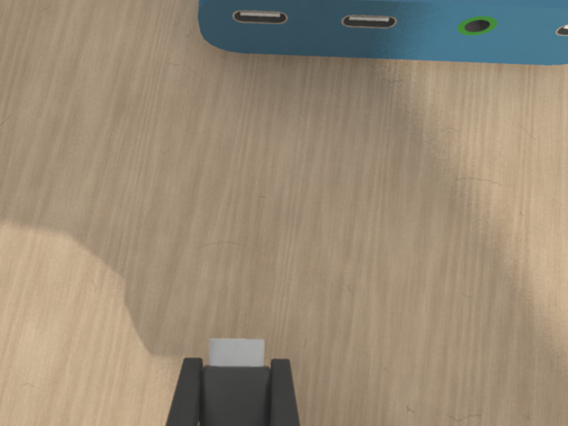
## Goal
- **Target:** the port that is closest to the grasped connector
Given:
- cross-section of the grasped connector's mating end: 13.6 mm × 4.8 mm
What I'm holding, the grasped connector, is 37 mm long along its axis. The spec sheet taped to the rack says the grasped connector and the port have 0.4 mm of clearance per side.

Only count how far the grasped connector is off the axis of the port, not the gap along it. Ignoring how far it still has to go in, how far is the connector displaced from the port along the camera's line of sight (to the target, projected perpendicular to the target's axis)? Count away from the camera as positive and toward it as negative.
+3 mm

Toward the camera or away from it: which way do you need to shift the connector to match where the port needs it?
Toward

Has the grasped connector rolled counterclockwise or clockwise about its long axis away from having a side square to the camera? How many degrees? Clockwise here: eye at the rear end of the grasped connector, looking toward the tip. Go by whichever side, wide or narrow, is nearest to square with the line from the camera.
Counterclockwise, 2°

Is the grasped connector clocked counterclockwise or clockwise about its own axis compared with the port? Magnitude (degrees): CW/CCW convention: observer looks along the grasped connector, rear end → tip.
0°

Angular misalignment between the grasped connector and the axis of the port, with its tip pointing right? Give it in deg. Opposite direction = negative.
-1

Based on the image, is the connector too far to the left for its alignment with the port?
Yes

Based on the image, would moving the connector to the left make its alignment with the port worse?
Yes
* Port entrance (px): (260, 17)
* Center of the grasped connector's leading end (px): (237, 339)
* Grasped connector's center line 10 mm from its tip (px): (235, 381)
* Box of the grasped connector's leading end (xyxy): [209, 338, 264, 339]
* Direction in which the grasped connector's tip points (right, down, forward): [0.01, -0.98, 0.21]
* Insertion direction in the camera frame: [0.03, -0.98, 0.21]
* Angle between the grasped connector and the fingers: 50°
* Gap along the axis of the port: 86 mm
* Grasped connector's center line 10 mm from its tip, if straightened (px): (235, 381)
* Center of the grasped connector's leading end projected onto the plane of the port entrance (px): (249, 22)
